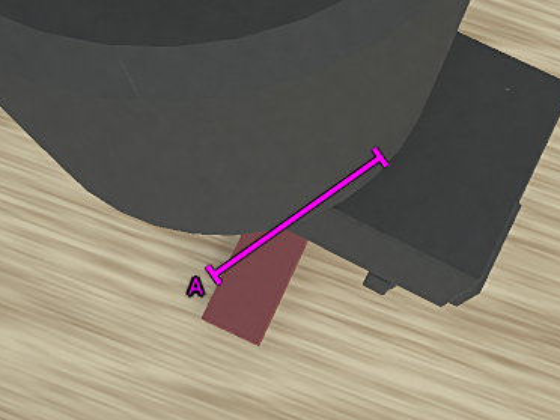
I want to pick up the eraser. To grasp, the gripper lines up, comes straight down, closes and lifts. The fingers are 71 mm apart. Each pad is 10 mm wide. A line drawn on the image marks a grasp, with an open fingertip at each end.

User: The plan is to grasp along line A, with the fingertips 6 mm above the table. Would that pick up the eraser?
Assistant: No.
